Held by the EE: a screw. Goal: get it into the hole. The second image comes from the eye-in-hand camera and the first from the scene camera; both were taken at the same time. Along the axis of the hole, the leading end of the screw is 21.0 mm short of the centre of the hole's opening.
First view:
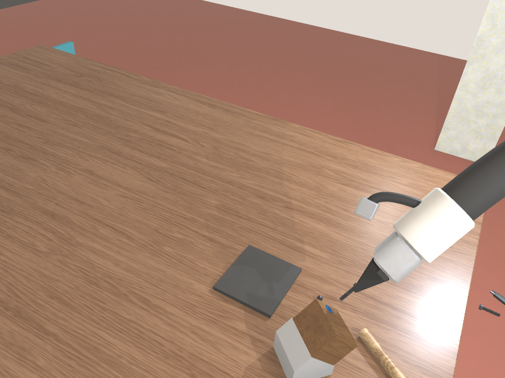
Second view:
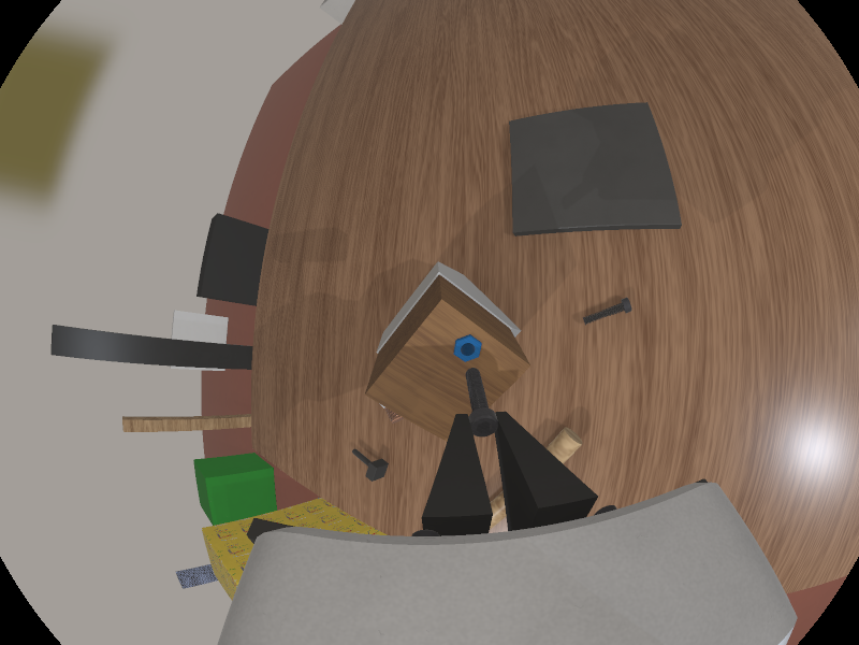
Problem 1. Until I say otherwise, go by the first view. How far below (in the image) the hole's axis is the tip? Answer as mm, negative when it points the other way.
0.1
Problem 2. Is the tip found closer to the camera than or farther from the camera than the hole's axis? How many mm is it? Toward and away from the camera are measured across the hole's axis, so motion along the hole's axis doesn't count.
closer, 0.3 mm
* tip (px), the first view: (340, 299)
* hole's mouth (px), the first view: (329, 308)
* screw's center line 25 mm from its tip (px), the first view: (353, 288)
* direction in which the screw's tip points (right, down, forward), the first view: [-0.70, 0.68, 0.22]
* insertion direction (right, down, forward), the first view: [-0.70, 0.68, 0.22]
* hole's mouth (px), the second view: (467, 349)
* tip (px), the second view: (472, 373)
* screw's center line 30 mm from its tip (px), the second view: (483, 422)
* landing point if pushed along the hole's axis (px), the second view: (467, 349)
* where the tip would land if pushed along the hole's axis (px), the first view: (329, 308)
